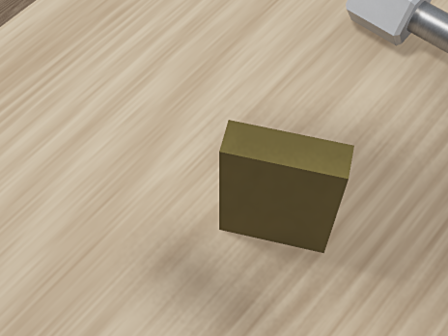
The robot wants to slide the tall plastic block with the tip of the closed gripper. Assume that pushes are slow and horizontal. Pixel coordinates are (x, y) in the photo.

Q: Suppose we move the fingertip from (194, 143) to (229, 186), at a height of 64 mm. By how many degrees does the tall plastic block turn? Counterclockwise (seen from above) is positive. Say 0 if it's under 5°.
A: 20
